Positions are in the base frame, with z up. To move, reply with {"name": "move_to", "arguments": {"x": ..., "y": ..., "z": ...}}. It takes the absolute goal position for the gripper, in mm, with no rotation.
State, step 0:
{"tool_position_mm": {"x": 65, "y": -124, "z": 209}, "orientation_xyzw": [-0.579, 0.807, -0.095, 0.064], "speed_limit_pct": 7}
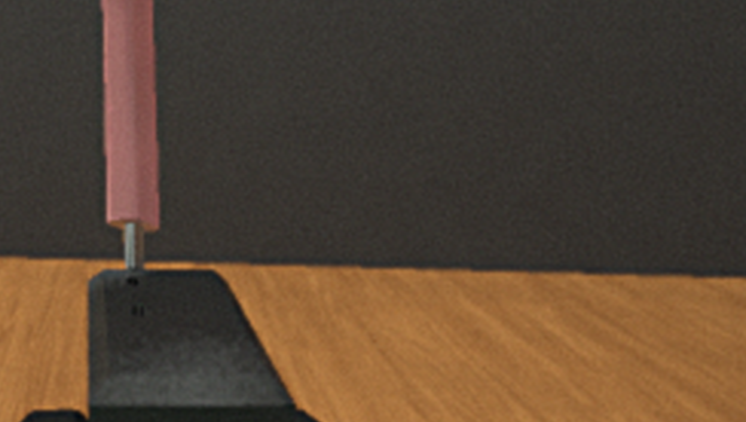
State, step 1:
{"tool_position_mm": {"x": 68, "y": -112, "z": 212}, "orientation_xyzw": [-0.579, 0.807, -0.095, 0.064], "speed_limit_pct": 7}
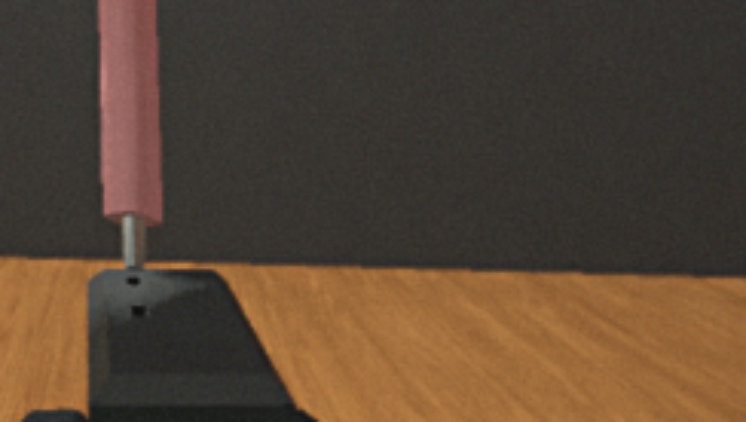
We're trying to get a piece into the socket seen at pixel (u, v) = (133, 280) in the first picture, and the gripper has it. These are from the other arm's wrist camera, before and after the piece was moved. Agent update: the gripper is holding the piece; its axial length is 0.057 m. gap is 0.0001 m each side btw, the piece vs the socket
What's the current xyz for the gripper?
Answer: {"x": 68, "y": -112, "z": 212}

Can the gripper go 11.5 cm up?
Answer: {"name": "move_to", "arguments": {"x": 68, "y": -112, "z": 327}}

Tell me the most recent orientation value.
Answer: [-0.579, 0.807, -0.095, 0.064]
